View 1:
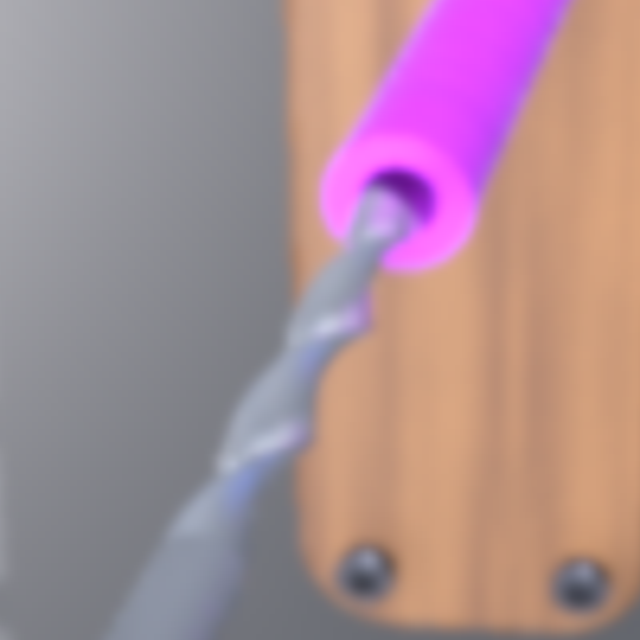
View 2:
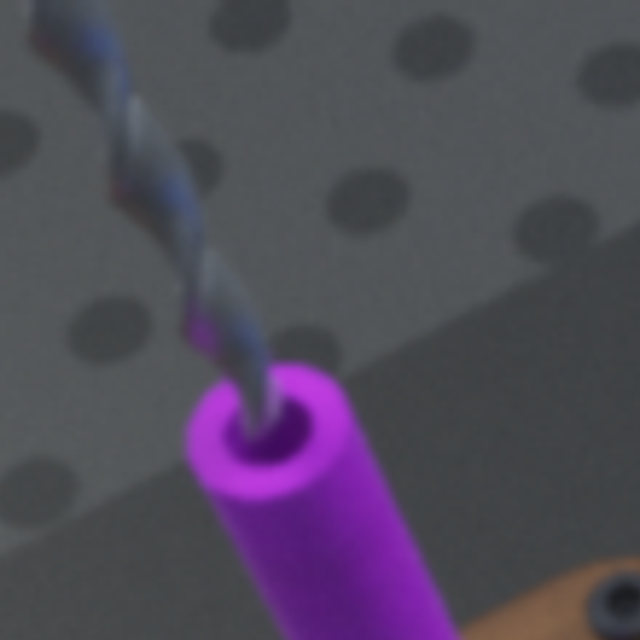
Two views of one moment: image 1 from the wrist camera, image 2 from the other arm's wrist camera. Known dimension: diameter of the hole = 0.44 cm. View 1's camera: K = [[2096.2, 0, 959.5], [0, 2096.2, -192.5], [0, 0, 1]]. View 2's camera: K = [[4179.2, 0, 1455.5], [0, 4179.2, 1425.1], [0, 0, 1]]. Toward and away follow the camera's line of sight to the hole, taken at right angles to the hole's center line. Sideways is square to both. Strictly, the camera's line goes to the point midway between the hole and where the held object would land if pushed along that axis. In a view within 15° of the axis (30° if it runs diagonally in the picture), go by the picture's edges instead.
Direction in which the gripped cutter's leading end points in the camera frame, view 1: [0.00, -0.30, 0.95]
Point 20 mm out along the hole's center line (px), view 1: [281, 423]
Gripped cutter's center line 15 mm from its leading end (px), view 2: [149, 186]
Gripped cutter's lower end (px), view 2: [262, 408]
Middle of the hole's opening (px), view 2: [268, 430]
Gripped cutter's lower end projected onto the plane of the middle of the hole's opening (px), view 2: [272, 428]
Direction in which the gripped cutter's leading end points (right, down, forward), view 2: [0.06, 0.42, 0.91]
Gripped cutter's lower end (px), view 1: [390, 212]
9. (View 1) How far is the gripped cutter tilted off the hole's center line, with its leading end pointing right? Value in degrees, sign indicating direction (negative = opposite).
0.0
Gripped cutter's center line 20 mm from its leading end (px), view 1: [270, 438]
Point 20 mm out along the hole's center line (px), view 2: [116, 130]
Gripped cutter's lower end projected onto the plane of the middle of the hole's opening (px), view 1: [397, 198]
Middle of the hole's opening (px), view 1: [398, 202]
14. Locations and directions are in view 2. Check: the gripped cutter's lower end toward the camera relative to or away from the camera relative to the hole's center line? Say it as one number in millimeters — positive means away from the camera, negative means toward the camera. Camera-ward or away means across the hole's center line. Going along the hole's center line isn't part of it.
0
